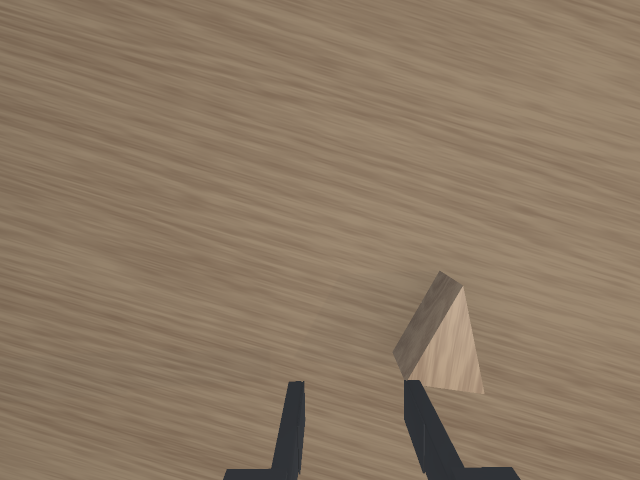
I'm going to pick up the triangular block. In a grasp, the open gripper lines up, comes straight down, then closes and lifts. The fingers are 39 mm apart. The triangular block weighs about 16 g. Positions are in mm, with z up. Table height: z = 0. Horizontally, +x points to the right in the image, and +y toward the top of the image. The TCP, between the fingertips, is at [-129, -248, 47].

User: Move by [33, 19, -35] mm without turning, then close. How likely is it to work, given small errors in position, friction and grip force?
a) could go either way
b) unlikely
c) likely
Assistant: a

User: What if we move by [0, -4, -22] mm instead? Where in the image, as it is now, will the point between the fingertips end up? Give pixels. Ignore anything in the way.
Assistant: [351, 385]

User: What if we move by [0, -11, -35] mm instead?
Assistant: [349, 386]
